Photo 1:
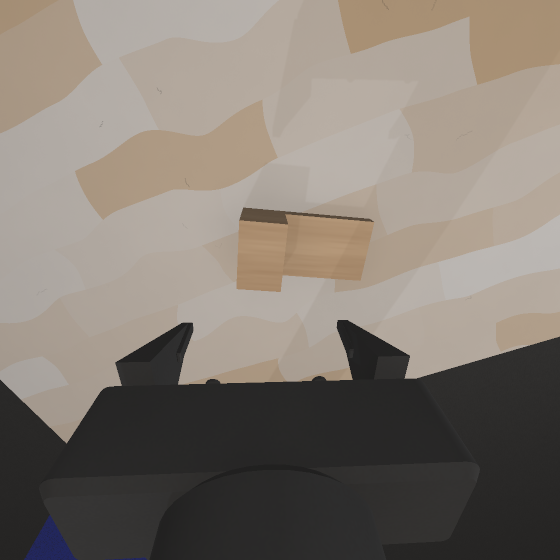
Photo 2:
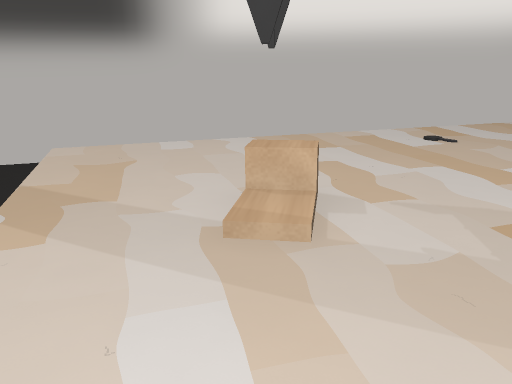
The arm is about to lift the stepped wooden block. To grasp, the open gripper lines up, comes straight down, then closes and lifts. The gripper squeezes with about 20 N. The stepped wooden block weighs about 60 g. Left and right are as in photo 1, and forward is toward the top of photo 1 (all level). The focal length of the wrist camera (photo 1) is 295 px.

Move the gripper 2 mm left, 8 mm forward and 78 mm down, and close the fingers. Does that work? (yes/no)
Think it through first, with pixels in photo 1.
Open fingertips: (212, 254) and (310, 254)
Their height above the table: 29 mm
Way in: clear.
The fingers overlap it by 12 mm from their tips.
Width at the pads: 31 mm
Once gripped, the pads press on it about 5° from head-on.
Weight: about 60 g
Center of mass: (284, 248), 18 mm horizontally from the middle of where it's gripped
The pads can hold that.
Answer: yes

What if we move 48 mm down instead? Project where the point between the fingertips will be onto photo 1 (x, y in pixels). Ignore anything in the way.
(266, 282)

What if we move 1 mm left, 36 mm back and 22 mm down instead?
(264, 353)
